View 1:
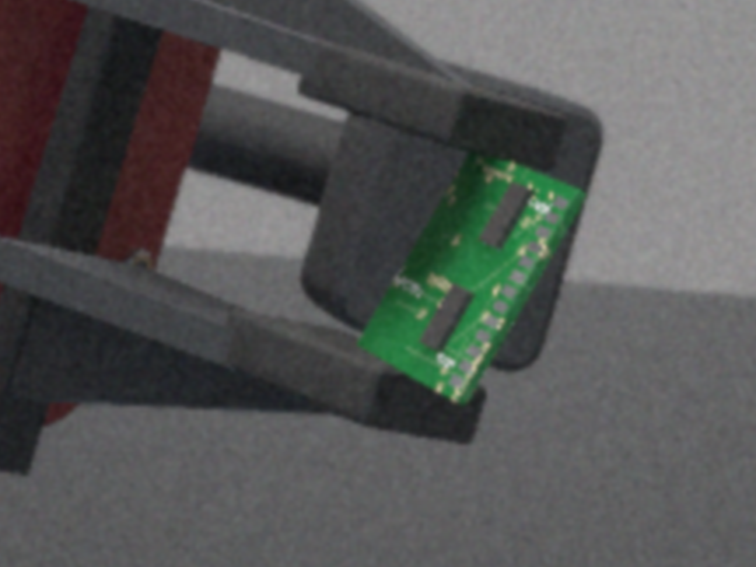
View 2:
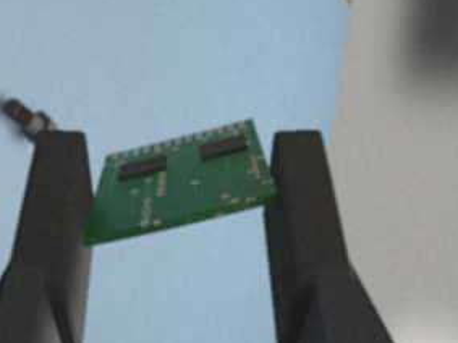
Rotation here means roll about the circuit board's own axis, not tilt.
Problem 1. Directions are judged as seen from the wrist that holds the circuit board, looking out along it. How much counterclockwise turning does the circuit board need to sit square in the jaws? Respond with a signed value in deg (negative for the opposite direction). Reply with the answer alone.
-15

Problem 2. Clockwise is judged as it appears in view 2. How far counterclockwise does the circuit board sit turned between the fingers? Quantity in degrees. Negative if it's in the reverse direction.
+15

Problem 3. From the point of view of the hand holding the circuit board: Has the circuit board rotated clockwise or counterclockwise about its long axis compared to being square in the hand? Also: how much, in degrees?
Counterclockwise, 15°

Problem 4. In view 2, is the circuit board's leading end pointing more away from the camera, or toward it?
Away

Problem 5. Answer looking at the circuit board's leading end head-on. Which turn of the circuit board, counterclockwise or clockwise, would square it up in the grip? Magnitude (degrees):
Counterclockwise, 15°
